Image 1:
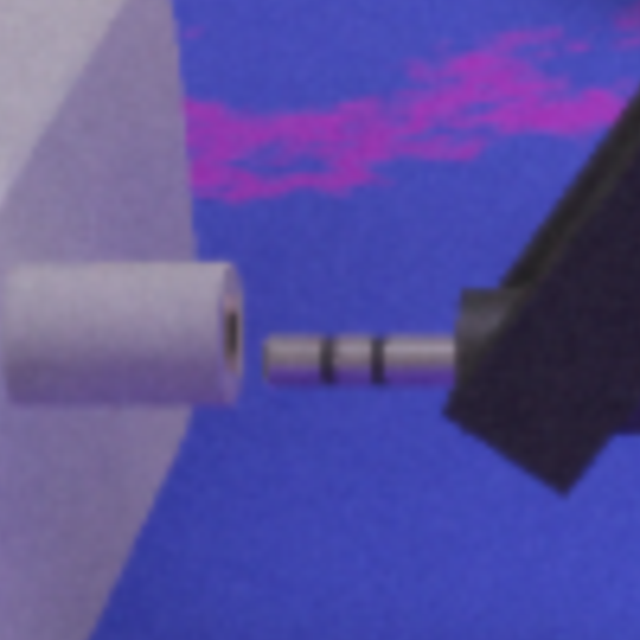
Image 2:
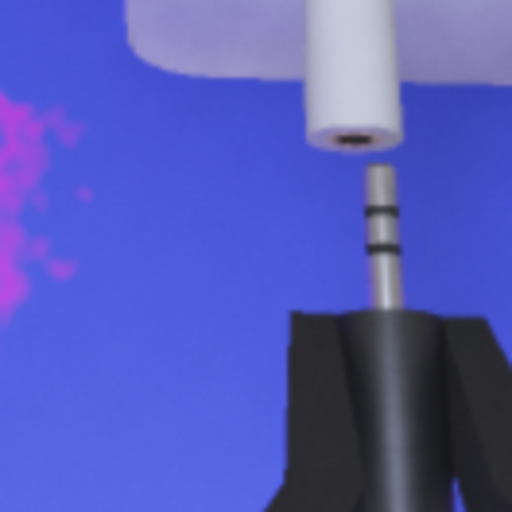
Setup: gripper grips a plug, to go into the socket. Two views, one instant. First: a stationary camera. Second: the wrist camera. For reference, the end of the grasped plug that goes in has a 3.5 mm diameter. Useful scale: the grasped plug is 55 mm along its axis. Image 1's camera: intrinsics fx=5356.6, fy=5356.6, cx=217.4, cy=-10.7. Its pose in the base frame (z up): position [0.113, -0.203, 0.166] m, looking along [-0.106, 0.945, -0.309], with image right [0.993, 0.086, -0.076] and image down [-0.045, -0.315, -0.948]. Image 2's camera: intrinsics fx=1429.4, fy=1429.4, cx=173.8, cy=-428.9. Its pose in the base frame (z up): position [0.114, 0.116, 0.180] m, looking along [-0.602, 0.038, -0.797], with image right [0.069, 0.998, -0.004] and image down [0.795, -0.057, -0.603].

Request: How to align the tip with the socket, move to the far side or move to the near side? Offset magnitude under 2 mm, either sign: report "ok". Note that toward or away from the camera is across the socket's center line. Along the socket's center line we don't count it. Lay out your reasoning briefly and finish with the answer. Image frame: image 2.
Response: Image 2: tip at (378, 165), socket at (354, 139)
Image 1: tip at (264, 361), socket at (231, 334)
Let g be the gap along the axis, d the offset away from image 2's camera, and s the offset to the right in image 2
s ≈ 2.3 mm
In image 2 it looks 2.5 mm out along the axis: 0.96 g + 0.27 d = 2.5
In image 1 it looks 1.9 mm across the axis (down is positive): 0.88 d - 0.48 s = 1.9
Solving: g = 1.6 mm, d = 3.4 mm
Answer: near side
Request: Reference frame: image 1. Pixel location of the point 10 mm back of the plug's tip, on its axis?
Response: (407, 361)
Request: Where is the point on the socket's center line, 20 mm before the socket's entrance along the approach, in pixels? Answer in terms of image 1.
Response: (520, 333)
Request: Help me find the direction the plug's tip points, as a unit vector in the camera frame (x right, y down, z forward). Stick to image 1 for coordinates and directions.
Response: [-0.98, 0.01, 0.19]
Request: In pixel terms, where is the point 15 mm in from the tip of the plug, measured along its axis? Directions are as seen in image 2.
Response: (388, 329)
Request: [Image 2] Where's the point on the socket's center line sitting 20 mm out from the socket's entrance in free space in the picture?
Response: (365, 363)
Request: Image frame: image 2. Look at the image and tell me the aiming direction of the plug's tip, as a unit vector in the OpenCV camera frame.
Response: [0.03, -0.80, 0.60]
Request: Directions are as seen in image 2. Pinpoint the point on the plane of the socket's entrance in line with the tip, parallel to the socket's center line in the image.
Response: (377, 148)
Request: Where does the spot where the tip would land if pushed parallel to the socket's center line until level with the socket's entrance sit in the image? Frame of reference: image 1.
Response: (241, 361)
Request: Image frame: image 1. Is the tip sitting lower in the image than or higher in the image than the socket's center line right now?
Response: lower
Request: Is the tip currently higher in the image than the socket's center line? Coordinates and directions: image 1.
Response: no
